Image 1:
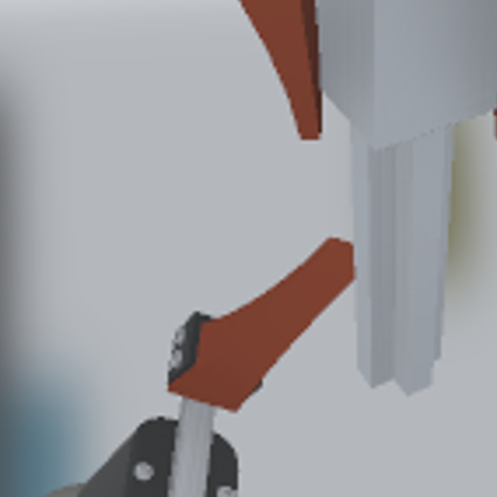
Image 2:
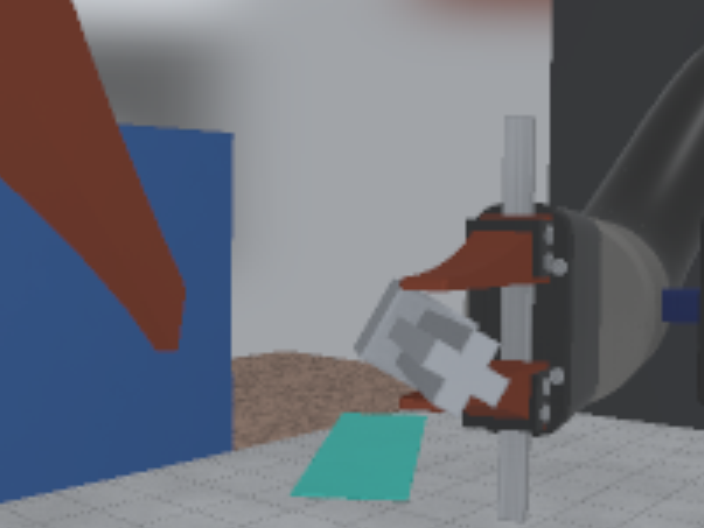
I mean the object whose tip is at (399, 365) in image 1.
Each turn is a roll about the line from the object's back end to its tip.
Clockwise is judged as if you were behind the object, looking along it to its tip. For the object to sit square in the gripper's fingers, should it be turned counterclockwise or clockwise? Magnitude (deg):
29° clockwise

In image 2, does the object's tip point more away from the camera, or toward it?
Toward

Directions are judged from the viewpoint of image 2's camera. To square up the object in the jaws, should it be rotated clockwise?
No

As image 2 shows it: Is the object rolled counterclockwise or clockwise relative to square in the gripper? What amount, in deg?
29° clockwise

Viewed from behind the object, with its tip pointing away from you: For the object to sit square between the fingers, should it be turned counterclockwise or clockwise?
Clockwise
